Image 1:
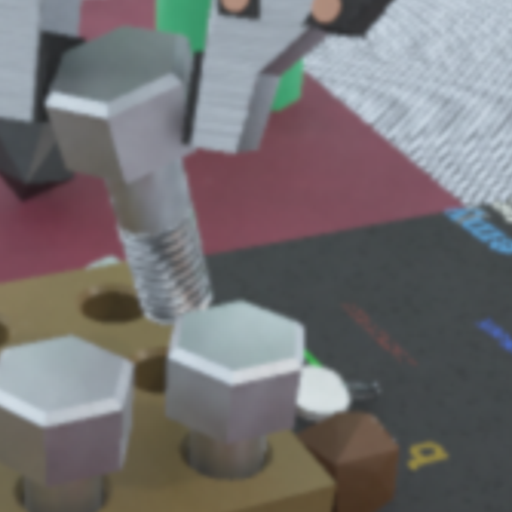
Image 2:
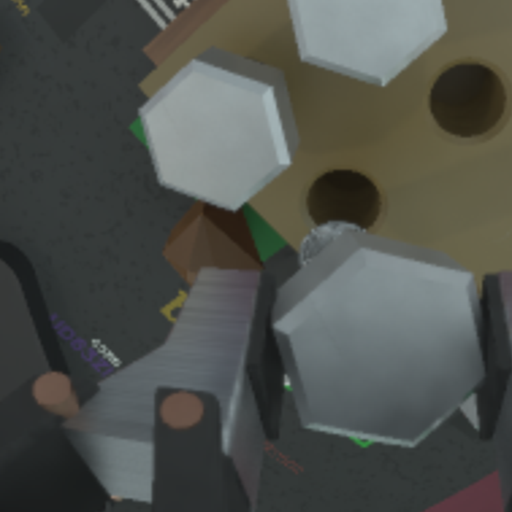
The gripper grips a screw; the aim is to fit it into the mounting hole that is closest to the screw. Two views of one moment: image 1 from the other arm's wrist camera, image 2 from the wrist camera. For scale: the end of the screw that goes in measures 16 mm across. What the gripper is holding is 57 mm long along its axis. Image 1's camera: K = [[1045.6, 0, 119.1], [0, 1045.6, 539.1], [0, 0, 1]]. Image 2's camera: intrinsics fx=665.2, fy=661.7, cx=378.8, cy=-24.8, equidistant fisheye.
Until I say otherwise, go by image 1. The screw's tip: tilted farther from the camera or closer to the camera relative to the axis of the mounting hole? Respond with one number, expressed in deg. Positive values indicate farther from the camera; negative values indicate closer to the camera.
+12

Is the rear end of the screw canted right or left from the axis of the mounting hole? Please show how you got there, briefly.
Tip at (177, 302)
50 mm back along its center line: (124, 97)
If it were straight, that would be at (189, 67)
The difference has a component of 63.3 px left
At about 5.35 px/mm, that's 63.3 / 5.35 = 11.8 mm
Its rear end leans asin(11.8 / 50) = 14° that way, so its tip points right
Answer: Left

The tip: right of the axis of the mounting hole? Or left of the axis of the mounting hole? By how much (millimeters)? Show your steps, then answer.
Tip at (177, 302), mounting hole at (164, 370)
Gap along the axis ≈ 14.8 mm
Pushed straight in, it lands at (174, 359)
Its miss has a component of 8.6 px right
Scale that way ≈ 4.36 px/mm
Offset = 8.6 / 4.36 = 2.0 mm
Answer: Right, 2.0 mm

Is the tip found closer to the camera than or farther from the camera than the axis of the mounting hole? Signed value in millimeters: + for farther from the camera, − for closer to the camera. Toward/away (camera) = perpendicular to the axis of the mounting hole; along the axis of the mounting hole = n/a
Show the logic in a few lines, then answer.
Image 1: tip at (177, 302), mounting hole at (164, 370)
Image 2: tip at (337, 257), mounting hole at (343, 206)
Let g be the gap along the axis, d the offset away from image 1's camera, and s the offset to the right in image 1
s ≈ 2.0 mm
In image 1 it looks 15.0 mm out along the axis: 0.83 g + 0.55 d = 15.0
In image 2 it looks 10.7 mm out along the axis: 0.4 g + 0.84 d + 0.37 s = 10.7
Solving: g = 14.9 mm, d = 4.8 mm
Answer: +4.8
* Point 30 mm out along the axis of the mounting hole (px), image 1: (170, 248)
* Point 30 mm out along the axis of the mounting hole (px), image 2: (334, 271)
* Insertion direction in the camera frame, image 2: [0.00, -0.07, 1.00]
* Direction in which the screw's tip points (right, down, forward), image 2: [-0.17, 0.19, 0.97]
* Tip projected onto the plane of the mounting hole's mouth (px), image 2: (341, 226)
